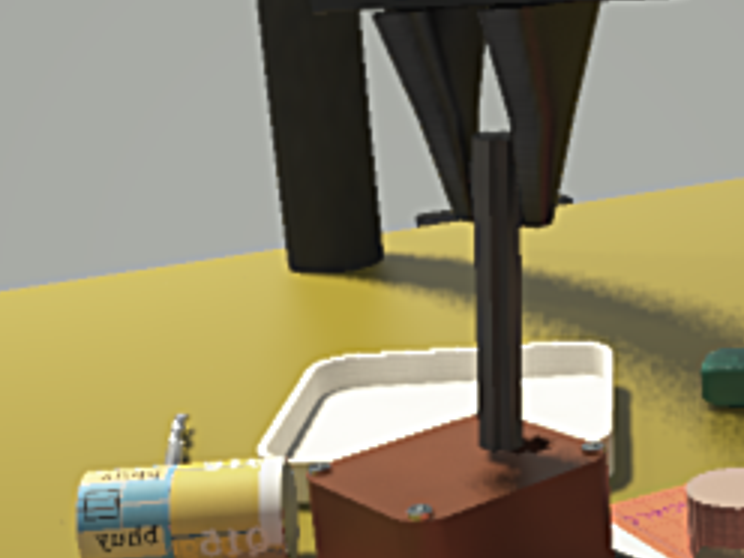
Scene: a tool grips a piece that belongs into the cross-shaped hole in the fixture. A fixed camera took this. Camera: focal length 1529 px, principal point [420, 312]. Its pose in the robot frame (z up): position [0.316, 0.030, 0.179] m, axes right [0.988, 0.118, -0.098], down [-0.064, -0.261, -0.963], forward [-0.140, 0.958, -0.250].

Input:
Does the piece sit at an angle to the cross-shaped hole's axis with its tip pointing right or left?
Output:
left
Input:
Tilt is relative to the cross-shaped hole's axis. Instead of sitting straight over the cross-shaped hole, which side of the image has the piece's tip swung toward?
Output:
Left
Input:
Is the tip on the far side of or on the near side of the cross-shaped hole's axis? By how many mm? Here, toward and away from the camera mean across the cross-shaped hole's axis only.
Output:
Hard to tell from this view: somewhere between 9.0 mm to the near side and 2.0 mm to the far side. A closer look or another angle would help.
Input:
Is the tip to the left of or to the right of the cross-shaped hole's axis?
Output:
left
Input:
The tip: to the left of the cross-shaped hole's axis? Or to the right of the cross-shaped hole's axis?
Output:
left
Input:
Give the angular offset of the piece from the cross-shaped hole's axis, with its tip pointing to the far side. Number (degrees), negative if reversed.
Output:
2
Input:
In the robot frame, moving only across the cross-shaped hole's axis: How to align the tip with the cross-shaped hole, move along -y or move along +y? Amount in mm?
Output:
Unclear from this view: somewhere between 2.0 mm +y and 13.0 mm +y. A closer look or another angle would help.
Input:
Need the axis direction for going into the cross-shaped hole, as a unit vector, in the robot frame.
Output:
[0.00, 0.00, -1.00]
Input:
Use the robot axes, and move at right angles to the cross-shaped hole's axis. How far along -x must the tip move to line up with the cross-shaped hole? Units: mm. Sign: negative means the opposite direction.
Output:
-7.2
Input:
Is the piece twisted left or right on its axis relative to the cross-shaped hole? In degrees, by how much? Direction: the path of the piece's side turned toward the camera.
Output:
Hard to tell from this view: probably between 8° left and 25° right. A closer look or another angle would help.
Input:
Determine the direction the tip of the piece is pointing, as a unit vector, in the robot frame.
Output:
[-0.07, 0.03, -1.00]
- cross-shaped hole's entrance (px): [528, 444]
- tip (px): [500, 445]
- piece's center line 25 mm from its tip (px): [499, 359]
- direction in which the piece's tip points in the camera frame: [0.03, 0.96, 0.29]
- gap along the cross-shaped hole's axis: 2.5 mm
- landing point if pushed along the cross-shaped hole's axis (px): [501, 453]
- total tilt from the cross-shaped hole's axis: 5°
